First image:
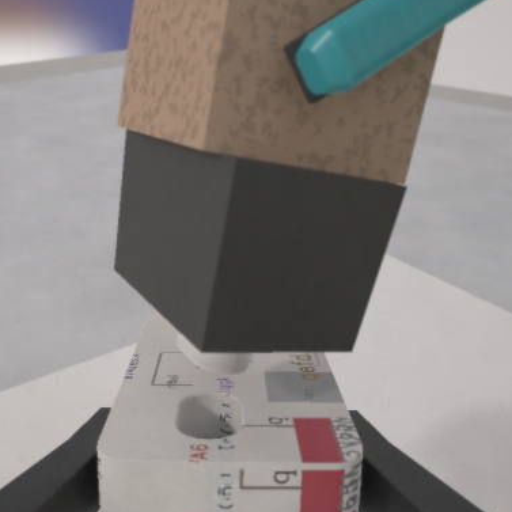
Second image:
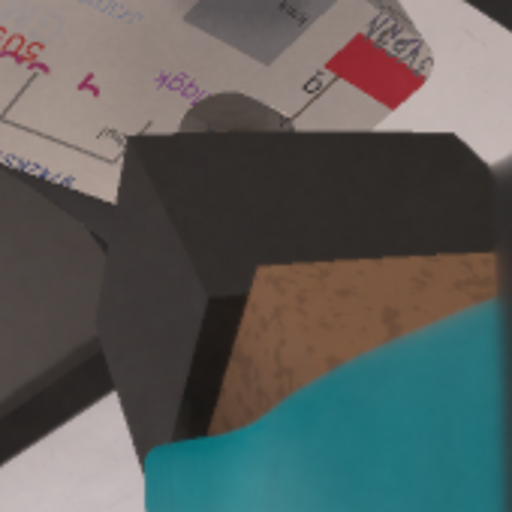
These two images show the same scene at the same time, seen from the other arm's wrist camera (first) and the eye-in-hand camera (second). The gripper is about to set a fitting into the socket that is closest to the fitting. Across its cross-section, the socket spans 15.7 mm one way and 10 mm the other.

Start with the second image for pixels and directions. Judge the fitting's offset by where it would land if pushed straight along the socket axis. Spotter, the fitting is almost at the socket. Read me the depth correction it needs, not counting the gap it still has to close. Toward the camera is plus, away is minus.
-2.2 mm

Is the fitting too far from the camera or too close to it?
Too close to the camera, by 2.2 mm.

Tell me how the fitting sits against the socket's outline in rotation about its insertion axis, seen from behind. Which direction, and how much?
Counterclockwise, 27 degrees

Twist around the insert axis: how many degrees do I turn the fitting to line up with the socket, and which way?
27°, clockwise

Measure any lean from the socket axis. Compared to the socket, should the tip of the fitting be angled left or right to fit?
Right.

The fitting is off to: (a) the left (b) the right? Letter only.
a

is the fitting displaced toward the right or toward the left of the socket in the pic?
toward the left

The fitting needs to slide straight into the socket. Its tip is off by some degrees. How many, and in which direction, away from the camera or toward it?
6 degrees, away from the camera.
